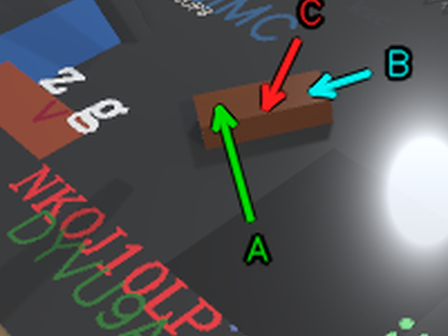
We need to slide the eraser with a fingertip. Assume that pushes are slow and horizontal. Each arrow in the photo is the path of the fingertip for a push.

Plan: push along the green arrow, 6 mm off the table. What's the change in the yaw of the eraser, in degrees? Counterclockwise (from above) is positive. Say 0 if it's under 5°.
-42

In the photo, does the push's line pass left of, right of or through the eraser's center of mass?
Left of it

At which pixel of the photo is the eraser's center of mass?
(263, 109)

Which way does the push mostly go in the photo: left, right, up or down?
up
